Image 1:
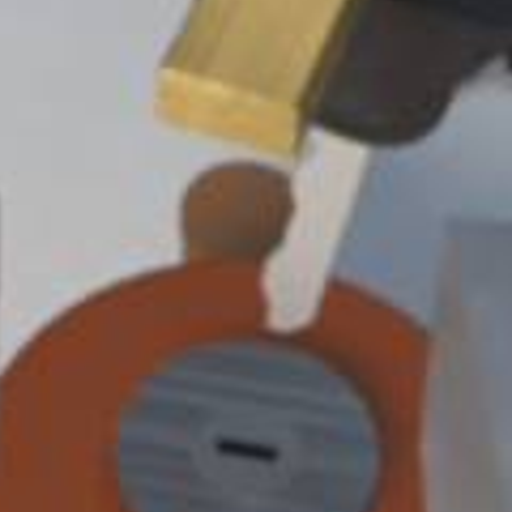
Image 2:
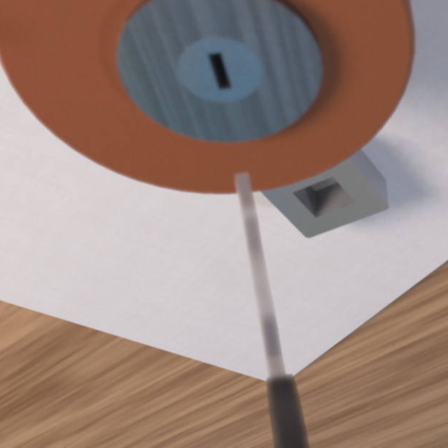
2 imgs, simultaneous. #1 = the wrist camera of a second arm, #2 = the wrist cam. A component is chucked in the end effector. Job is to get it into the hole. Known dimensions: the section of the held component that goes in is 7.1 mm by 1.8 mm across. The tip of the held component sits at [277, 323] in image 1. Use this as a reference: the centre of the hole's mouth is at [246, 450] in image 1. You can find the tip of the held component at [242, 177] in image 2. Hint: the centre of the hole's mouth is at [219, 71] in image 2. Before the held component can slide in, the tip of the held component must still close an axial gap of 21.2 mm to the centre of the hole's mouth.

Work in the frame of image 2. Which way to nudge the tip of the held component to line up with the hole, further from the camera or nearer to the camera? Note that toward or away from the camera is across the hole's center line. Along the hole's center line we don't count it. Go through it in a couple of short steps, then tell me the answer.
Image 2: tip at [242, 177], hole at [219, 71]
Image 1: tip at [277, 323], hole at [246, 450]
Let g be the gap along the axis, d the offset away from image 2's camera, and s the offset to the right in image 2
s ≈ 4.6 mm
In image 2 it looks 14.3 mm out along the axis: 0.66 g + 0.75 d - 0.02 s = 14.3
In image 1 it looks 14.5 mm out along the axis: 0.53 g - 0.34 d + 0.78 s = 14.5
Solving: g = 21.0 mm, d = 0.7 mm
Answer: Nearer

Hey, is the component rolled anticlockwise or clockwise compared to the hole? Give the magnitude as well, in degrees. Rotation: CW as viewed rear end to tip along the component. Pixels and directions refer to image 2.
10° clockwise

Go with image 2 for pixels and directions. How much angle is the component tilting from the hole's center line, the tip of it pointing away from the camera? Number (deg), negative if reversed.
-5

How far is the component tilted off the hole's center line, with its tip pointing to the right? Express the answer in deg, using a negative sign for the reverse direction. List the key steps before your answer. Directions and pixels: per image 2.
Tip at [242, 177]
30 mm back along its center line: [278, 382]
If it were straight, that would be at [229, 373]
The difference has a component of 50.9 px to the right
At about 8.6 px/mm, that's 50.9 / 8.6 = 5.9 mm
Its rear end leans asin(5.9 / 30) = 11° that way, so its tip points to the left
Answer: -11
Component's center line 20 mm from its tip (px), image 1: [318, 199]
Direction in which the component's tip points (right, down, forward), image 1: [-0.21, 0.71, 0.67]
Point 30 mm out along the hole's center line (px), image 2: [204, 221]
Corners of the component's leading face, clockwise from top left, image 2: [235, 174], [248, 172], [248, 181], [236, 183]
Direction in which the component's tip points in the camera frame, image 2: [-0.18, -0.80, 0.57]
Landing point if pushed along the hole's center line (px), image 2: [248, 77]
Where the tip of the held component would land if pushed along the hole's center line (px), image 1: [268, 424]

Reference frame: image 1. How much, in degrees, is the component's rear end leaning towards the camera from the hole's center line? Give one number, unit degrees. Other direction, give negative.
-9

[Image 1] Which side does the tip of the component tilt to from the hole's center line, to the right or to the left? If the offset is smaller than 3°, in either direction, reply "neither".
Left

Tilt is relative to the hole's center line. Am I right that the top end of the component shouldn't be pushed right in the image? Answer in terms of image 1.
Yes
